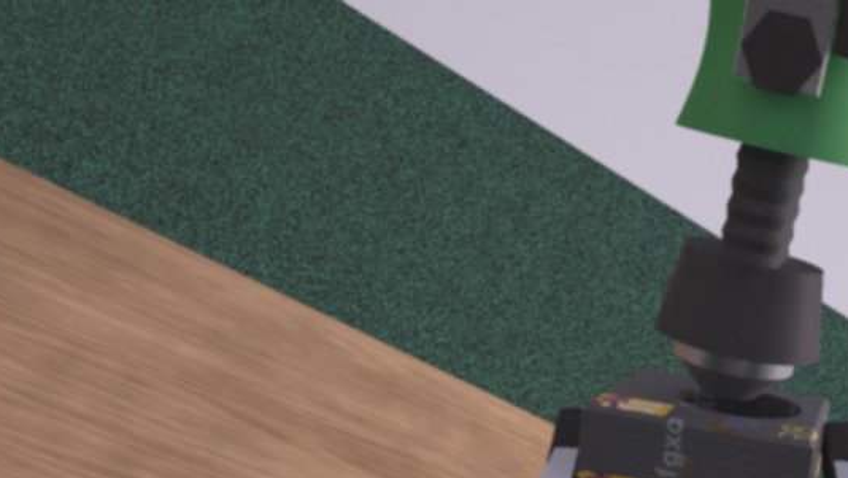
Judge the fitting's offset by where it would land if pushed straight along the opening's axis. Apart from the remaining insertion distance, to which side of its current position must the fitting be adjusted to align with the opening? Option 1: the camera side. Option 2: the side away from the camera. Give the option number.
1

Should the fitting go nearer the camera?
Yes

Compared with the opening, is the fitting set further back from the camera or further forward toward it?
Further back

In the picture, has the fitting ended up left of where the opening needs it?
Yes

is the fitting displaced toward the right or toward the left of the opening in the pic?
toward the left

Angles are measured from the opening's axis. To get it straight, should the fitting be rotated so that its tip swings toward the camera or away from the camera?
Toward the camera

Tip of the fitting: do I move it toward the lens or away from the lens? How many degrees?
Toward the lens, 3°

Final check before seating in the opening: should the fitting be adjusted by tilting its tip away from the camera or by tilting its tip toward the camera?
It should be adjusted by tilting its tip 3° toward the camera.

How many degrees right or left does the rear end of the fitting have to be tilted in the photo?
4° left.

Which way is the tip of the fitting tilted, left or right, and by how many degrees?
Left, 4 degrees

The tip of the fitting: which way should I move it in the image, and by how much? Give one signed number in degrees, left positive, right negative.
-4°
